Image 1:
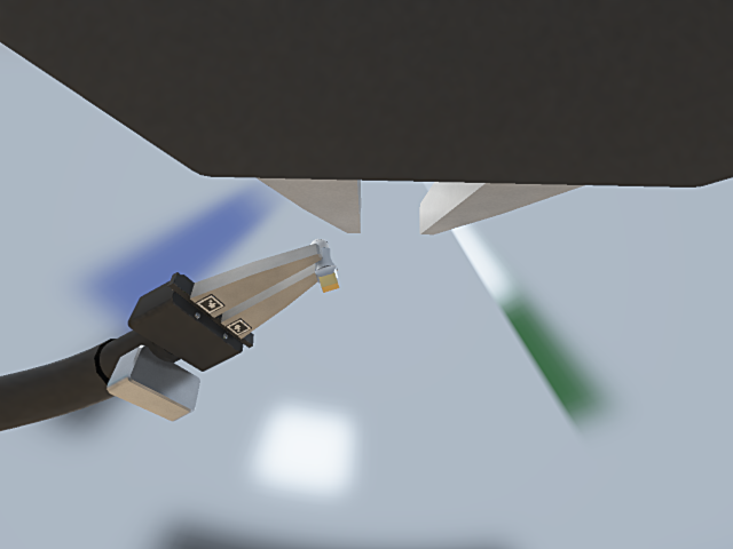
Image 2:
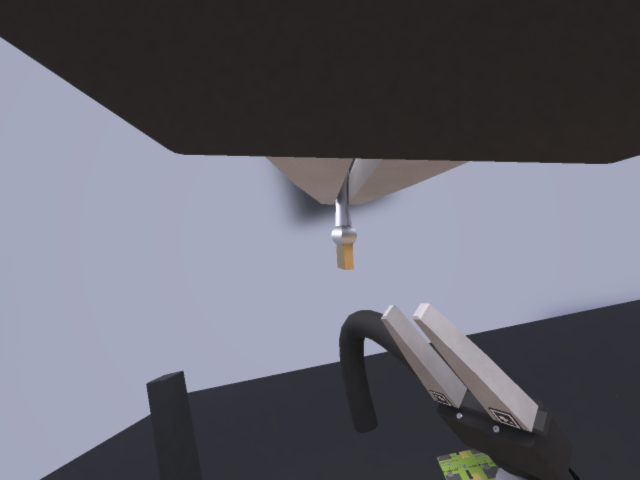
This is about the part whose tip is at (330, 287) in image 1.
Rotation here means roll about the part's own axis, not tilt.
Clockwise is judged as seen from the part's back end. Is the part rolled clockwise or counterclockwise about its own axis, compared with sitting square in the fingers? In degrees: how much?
Counterclockwise, 16 degrees
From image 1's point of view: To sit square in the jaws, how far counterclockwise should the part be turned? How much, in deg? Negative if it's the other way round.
16
